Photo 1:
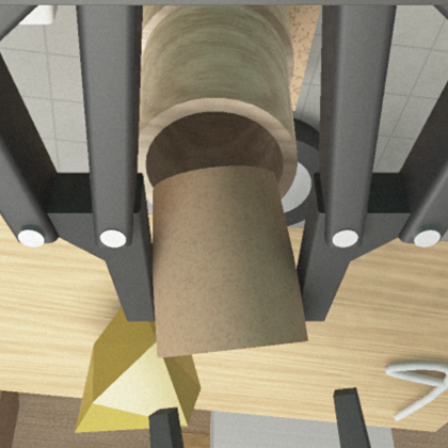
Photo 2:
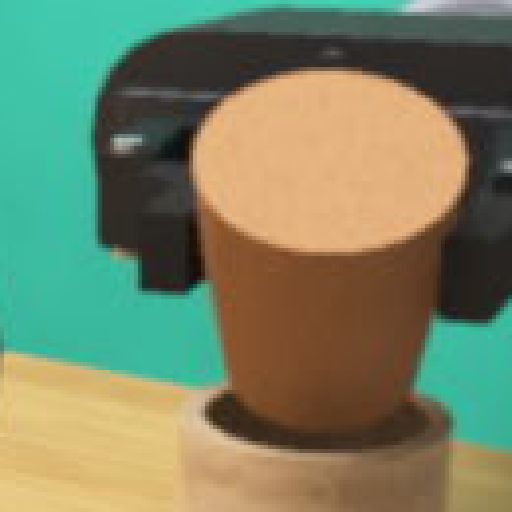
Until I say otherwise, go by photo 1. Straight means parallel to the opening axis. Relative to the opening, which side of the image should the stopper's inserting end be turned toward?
Right

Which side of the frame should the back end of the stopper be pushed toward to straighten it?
Left

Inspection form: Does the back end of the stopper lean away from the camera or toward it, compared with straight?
The back end leans 31.1° away from the camera.

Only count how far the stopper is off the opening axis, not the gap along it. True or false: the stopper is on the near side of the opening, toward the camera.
True

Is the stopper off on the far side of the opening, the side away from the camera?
No
